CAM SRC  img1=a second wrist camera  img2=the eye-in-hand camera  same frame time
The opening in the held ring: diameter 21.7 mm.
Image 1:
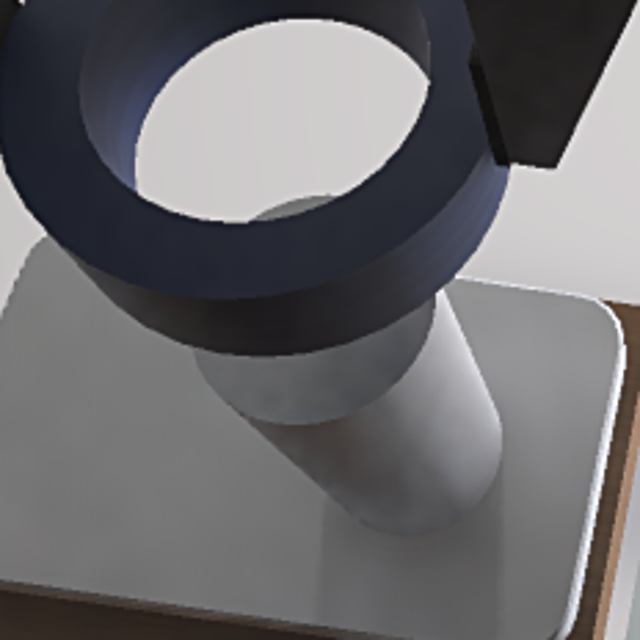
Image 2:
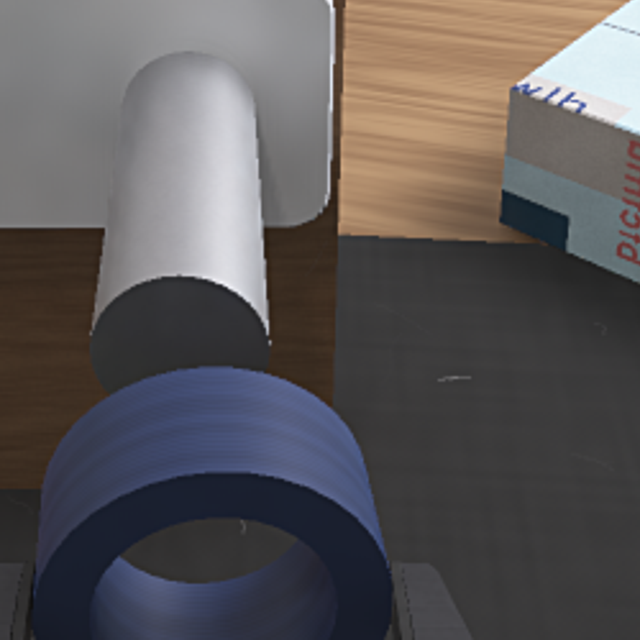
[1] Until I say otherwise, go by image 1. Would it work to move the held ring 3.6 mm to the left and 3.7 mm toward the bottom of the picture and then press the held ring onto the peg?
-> No. Tilt the held ring's tail end 4° to the left, pivoting on its leading end. Then make that move, and slide it straight on.
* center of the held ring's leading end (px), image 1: (294, 147)
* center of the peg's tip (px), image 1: (314, 305)
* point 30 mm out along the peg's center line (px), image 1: (217, 168)
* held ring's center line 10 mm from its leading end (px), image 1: (268, 86)
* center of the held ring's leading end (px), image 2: (205, 498)
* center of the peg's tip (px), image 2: (179, 351)
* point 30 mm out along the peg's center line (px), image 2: (172, 565)
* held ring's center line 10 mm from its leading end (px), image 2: (211, 585)
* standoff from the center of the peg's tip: 26.0 mm
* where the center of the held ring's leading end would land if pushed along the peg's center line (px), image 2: (206, 322)
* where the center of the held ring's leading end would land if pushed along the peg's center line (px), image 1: (362, 267)
